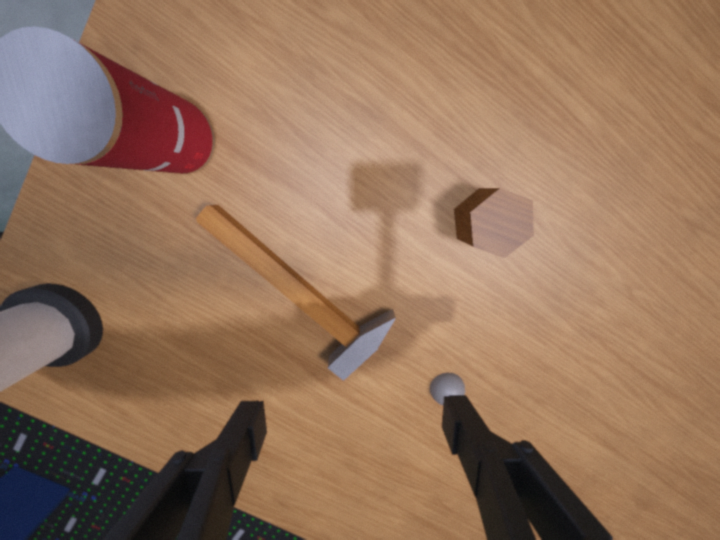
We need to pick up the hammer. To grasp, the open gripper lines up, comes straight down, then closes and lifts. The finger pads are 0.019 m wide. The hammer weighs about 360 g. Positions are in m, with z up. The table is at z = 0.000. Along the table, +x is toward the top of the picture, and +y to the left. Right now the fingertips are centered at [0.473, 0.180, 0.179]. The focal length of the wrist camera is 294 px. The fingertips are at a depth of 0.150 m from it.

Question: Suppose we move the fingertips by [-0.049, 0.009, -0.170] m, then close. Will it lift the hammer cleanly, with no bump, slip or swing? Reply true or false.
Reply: true

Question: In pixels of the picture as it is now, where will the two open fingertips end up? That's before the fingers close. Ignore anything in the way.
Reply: [304, 338] and [385, 336]
